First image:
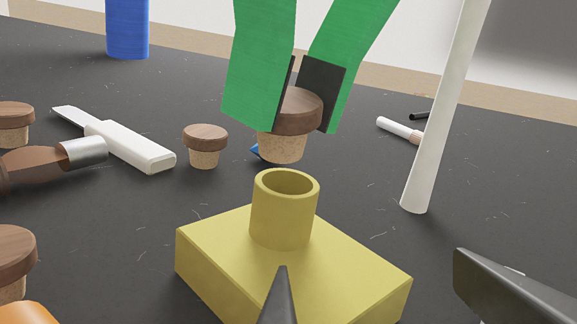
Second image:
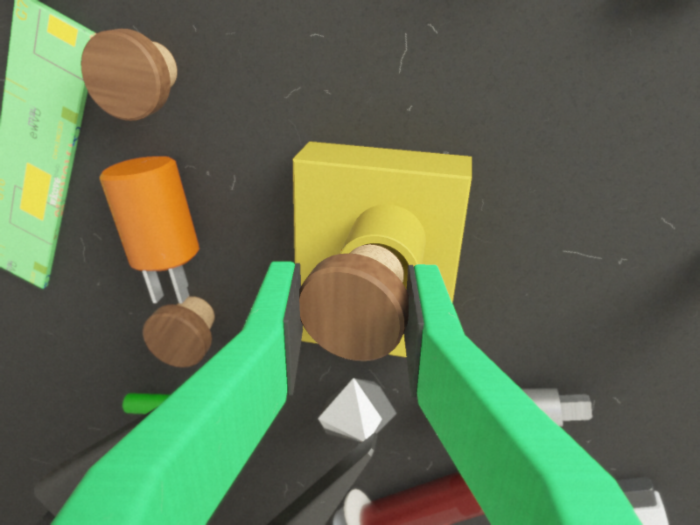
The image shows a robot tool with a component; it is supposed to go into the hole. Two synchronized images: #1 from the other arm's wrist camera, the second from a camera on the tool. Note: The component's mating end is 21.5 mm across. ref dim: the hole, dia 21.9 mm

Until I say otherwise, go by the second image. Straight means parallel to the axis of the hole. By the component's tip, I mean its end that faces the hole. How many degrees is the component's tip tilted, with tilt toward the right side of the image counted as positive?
6°
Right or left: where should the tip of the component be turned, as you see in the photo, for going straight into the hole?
left
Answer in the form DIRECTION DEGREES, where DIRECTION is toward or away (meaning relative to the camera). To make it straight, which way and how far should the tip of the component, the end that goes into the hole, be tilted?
away 4
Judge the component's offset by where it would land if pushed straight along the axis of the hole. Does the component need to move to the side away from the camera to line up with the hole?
Yes
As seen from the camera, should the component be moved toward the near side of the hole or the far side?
far
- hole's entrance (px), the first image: [287, 182]
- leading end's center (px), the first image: [280, 152]
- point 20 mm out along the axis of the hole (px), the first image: [294, 137]
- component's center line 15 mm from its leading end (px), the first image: [283, 119]
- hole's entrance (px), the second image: [377, 273]
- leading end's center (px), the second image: [373, 271]
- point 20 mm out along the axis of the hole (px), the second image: [366, 306]
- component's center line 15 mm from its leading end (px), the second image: [358, 299]
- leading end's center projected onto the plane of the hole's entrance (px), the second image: [379, 255]
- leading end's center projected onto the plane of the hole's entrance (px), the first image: [277, 175]
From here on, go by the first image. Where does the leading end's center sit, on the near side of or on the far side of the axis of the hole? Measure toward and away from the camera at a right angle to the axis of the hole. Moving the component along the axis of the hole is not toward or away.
far side
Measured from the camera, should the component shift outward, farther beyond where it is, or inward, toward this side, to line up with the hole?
Inward
